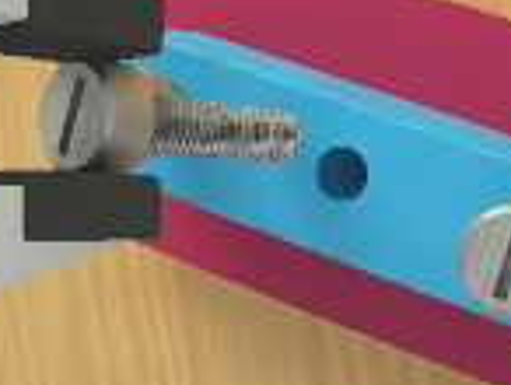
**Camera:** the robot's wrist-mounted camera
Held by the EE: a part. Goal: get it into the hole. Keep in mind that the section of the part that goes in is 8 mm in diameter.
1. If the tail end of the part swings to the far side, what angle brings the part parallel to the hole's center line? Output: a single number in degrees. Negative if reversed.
-15
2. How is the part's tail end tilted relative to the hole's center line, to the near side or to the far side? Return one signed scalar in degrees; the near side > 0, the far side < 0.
-15
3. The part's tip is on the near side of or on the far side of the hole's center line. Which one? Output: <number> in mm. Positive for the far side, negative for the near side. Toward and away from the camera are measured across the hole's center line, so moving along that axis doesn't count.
7.3
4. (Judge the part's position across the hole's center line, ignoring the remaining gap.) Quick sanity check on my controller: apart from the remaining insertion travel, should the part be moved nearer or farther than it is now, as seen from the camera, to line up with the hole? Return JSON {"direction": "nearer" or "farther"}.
{"direction": "nearer"}
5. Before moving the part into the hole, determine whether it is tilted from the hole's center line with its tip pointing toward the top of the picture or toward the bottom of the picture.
down
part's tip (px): (281, 136)
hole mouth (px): (341, 174)
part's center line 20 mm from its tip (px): (192, 127)
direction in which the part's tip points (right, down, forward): [0.51, 0.01, 0.86]
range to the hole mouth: 17.3 cm
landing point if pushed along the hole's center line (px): (291, 135)
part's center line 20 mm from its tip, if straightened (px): (224, 145)
